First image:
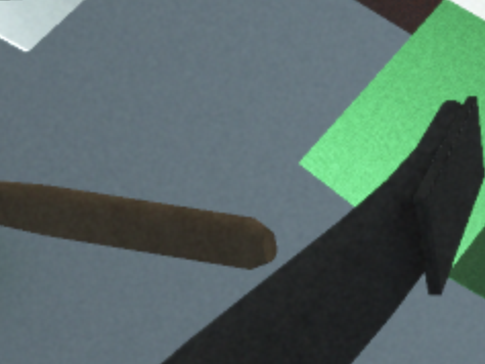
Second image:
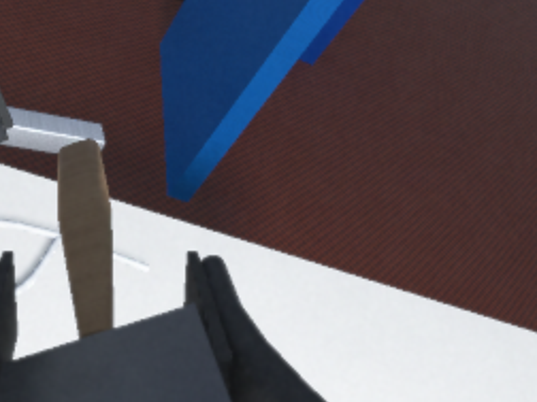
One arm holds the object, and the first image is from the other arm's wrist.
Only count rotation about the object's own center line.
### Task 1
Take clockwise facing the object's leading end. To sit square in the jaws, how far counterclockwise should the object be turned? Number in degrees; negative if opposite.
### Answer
18
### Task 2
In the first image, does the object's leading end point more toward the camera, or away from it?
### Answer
Toward
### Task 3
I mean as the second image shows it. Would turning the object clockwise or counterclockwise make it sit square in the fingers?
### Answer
Clockwise
